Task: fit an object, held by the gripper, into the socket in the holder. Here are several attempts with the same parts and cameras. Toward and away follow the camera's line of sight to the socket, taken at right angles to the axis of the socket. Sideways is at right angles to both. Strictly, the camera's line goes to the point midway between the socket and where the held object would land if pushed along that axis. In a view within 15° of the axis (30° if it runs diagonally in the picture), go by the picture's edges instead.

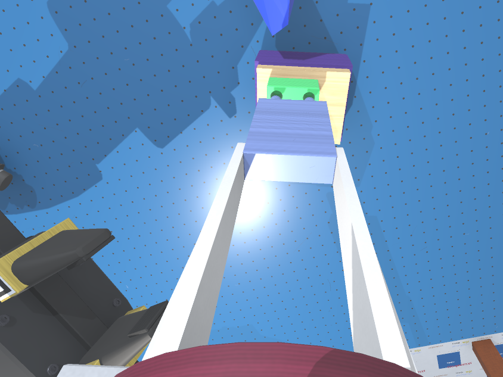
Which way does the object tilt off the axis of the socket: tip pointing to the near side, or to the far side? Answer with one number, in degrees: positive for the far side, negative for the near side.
0
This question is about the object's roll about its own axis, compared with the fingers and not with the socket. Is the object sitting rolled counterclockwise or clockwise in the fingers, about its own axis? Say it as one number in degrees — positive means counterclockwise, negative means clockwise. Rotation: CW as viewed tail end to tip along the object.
0
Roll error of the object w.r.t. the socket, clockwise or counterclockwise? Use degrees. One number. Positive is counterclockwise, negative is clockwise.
0
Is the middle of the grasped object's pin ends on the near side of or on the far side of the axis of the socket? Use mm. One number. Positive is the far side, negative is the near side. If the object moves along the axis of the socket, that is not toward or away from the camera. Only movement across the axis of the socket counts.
0

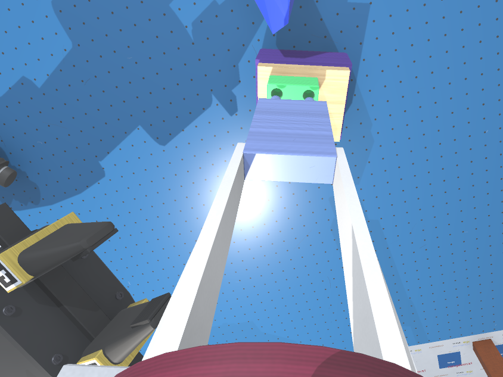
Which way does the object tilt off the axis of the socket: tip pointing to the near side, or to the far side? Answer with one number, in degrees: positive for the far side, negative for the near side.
0
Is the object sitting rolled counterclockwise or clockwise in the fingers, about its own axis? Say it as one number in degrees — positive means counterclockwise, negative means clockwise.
0
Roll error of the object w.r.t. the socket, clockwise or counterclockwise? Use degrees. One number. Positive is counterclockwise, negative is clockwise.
0
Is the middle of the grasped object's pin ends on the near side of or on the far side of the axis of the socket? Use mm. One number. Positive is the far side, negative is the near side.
0

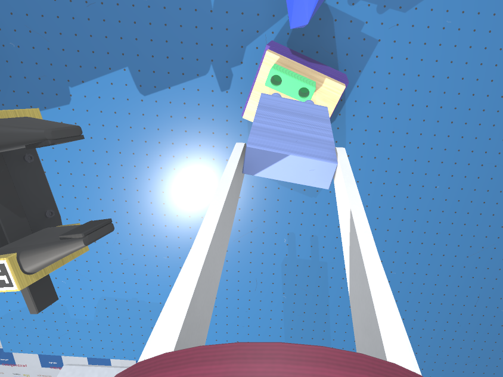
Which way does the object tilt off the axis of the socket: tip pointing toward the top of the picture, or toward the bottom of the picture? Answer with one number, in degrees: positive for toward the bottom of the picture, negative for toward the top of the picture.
-5
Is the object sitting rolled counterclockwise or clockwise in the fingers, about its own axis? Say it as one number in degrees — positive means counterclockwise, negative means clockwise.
-10
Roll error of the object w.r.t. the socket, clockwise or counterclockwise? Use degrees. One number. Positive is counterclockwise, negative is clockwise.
10
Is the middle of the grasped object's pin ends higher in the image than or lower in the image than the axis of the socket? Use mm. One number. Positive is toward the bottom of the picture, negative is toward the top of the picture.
3

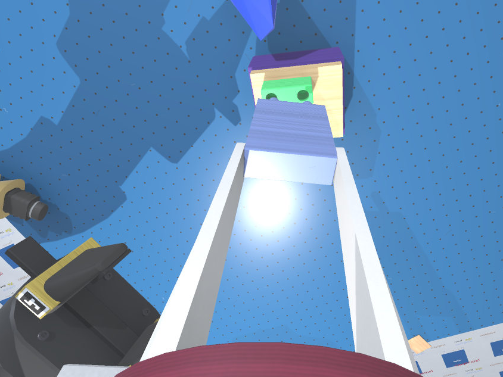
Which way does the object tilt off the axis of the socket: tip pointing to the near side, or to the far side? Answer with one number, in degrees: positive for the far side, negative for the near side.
2
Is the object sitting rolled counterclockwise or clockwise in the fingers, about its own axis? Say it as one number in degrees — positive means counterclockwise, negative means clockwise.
-4
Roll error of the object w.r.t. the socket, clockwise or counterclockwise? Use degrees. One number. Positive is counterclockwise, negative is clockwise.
-12
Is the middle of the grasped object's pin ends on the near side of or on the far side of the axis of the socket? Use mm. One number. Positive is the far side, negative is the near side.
0

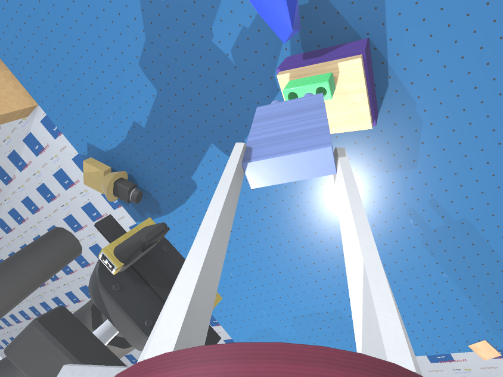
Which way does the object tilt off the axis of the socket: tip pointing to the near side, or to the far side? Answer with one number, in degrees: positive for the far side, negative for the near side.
9
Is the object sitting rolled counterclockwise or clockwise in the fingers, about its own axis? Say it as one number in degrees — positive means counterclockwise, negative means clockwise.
16
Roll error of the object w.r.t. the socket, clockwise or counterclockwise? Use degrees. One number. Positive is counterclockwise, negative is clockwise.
-3
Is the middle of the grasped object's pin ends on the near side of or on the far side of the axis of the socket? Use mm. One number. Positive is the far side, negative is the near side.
-5

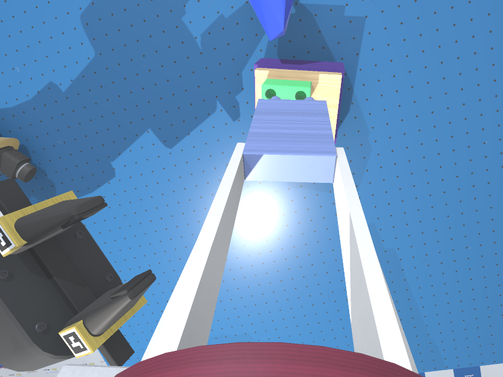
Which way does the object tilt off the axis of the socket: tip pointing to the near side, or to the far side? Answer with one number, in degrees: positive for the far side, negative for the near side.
-3
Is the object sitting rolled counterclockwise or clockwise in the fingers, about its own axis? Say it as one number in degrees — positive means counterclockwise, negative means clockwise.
2
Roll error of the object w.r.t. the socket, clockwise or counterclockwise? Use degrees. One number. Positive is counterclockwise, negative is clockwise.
1
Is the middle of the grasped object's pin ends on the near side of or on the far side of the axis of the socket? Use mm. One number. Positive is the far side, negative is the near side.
-5

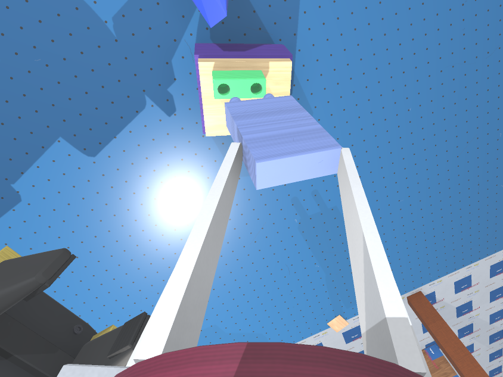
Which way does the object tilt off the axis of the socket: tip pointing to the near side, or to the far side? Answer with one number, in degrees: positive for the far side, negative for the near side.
-3
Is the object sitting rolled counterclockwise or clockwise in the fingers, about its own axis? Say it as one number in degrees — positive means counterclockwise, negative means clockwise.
0
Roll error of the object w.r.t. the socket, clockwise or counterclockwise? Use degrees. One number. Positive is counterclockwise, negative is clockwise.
1
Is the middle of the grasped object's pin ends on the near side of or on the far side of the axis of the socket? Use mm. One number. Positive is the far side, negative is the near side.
2

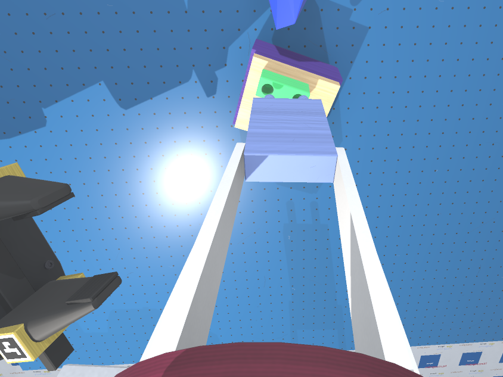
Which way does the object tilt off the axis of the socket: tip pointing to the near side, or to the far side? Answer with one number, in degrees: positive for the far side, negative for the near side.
0
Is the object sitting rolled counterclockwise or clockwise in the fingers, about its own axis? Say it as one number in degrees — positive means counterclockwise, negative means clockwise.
0
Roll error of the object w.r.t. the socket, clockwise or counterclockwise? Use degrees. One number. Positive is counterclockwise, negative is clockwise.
16
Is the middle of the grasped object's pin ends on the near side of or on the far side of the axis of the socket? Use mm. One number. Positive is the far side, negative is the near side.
-1
